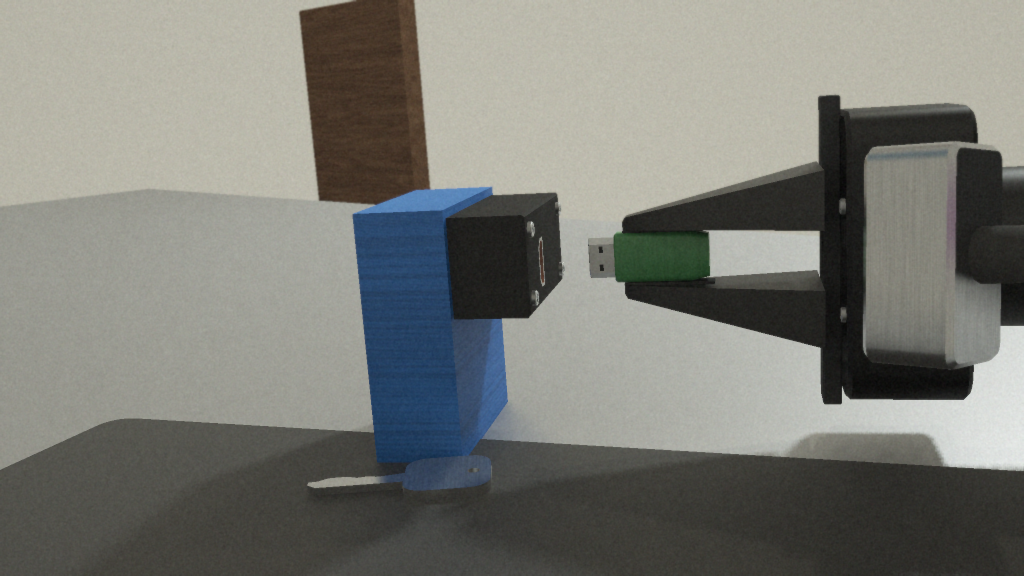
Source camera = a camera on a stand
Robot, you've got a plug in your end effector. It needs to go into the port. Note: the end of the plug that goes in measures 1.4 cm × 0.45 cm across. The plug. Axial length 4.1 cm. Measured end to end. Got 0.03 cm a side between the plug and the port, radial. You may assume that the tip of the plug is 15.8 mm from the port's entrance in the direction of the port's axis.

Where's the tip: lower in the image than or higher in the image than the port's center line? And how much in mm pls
Higher, 0.9 mm
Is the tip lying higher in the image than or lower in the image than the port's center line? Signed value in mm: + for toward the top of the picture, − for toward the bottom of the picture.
+0.9
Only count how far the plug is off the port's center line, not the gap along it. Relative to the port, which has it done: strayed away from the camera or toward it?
away
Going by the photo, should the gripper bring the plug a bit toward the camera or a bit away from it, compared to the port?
A bit toward the camera, 6.4 mm.
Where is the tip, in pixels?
(589, 258)
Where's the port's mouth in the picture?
(541, 262)
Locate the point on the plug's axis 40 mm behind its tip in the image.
(707, 253)
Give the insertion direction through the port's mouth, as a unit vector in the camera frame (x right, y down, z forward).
[-0.98, 0.02, 0.21]
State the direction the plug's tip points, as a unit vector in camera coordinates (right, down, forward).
[-0.98, 0.03, 0.21]
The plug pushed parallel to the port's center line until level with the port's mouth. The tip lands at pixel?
(544, 259)
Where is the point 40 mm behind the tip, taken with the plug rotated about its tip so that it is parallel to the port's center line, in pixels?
(707, 254)
